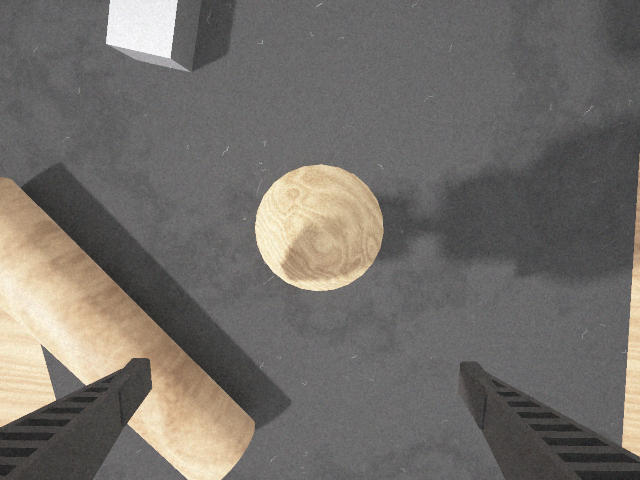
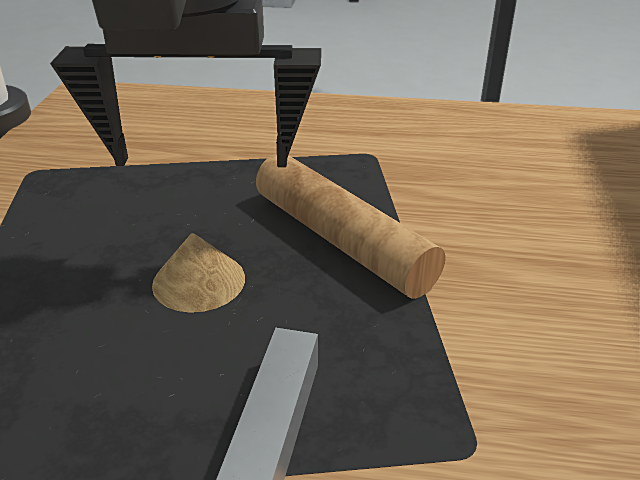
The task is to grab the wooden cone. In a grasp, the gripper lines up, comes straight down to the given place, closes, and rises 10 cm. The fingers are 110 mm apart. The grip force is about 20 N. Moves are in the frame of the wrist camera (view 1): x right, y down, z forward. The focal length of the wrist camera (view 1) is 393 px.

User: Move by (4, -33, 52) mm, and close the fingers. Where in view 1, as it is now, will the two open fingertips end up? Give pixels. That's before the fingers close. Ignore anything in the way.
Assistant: (205, 270) and (428, 273)

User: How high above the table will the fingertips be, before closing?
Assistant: 22 mm

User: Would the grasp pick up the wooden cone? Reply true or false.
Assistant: false

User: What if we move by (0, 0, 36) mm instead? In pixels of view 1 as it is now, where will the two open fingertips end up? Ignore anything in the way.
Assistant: (185, 346) and (430, 349)

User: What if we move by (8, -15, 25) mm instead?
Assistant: (196, 318) and (455, 321)

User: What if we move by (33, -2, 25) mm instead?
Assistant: (255, 347) and (515, 350)

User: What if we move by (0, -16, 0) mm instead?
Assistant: (151, 330) and (458, 333)

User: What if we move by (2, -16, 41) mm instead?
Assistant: (194, 308) and (431, 310)

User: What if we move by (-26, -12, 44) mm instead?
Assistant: (137, 316) and (371, 318)

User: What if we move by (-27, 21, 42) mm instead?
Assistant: (133, 387) and (369, 389)
